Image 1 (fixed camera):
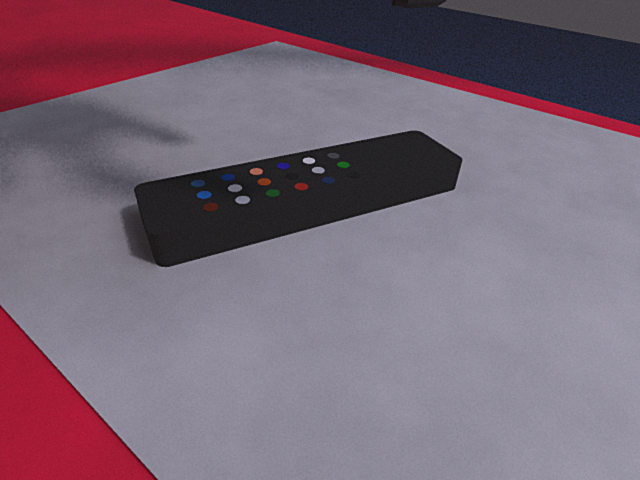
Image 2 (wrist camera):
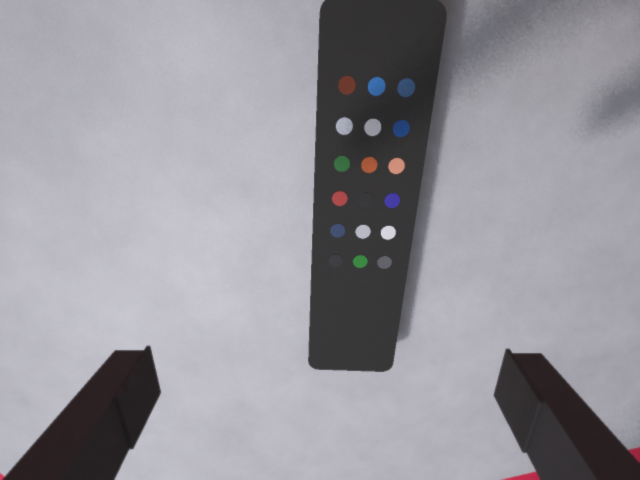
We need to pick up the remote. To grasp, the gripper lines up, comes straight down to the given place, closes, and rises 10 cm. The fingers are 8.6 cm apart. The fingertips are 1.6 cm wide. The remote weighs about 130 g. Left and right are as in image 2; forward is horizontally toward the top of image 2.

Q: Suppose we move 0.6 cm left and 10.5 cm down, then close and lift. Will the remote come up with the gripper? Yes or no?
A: No

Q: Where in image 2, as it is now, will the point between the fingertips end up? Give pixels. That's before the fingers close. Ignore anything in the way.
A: [312, 217]

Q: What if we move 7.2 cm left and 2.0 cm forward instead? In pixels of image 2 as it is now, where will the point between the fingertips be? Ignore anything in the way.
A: [14, 303]

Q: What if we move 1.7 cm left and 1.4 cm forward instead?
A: [255, 326]

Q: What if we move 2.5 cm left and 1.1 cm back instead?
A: [231, 401]

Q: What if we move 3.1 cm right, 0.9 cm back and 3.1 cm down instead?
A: [418, 324]

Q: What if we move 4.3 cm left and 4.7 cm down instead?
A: [208, 275]

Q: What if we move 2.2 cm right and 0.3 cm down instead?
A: [411, 361]
